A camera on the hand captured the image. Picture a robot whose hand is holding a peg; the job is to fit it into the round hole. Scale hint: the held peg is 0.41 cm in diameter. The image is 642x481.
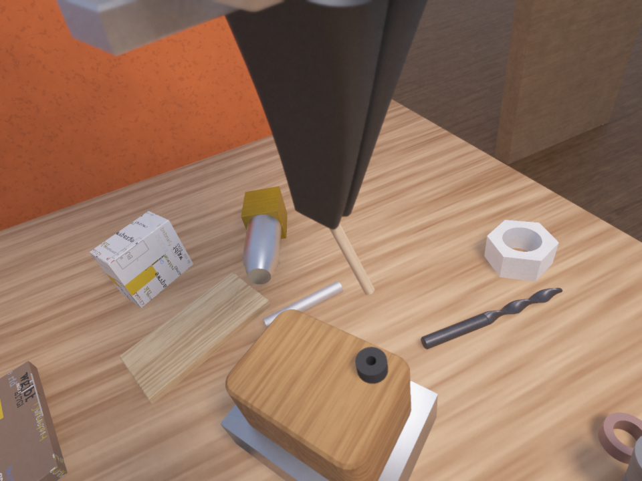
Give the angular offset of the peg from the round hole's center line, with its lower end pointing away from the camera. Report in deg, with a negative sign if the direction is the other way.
-16
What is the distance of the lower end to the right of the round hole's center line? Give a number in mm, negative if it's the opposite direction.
3.6
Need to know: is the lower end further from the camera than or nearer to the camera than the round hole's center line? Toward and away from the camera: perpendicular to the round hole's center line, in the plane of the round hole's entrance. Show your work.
Lower end at (369, 291), round hole at (371, 360)
Gap along the axis ≈ 35.7 mm
Pushed straight in, it lands at (377, 343)
Its miss has a component of 16.2 px further from the camera
Scale that way ≈ 2.03 px/mm
Offset = 16.2 / 2.03 = 8.0 mm
Answer: Further
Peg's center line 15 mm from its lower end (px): (353, 260)
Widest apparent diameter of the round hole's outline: 10 px
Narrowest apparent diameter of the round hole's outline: 9 px
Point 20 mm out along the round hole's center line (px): (366, 333)
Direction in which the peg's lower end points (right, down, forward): [0.45, 0.80, 0.39]
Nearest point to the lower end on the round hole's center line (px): (362, 309)
